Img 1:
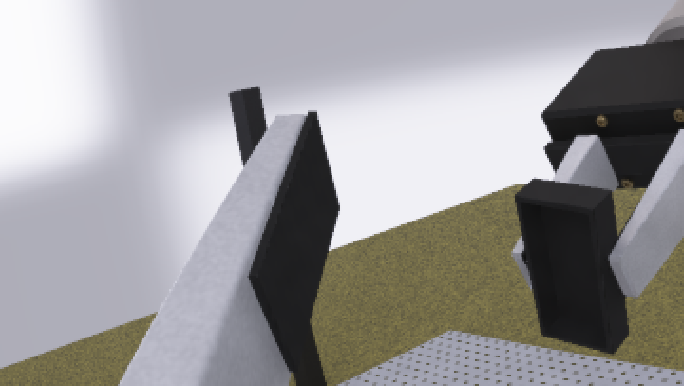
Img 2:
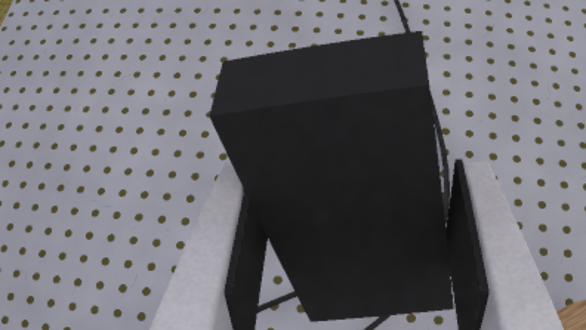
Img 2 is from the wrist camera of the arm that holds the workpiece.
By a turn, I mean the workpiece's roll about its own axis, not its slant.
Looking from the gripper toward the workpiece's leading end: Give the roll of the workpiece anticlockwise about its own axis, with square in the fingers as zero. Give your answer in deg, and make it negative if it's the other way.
10
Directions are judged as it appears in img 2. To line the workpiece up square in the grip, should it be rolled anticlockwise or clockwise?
Clockwise
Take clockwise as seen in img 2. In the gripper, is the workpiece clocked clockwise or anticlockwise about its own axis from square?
Anticlockwise
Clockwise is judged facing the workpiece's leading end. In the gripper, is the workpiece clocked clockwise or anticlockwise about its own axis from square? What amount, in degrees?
10 deg clockwise
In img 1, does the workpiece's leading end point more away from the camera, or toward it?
Toward
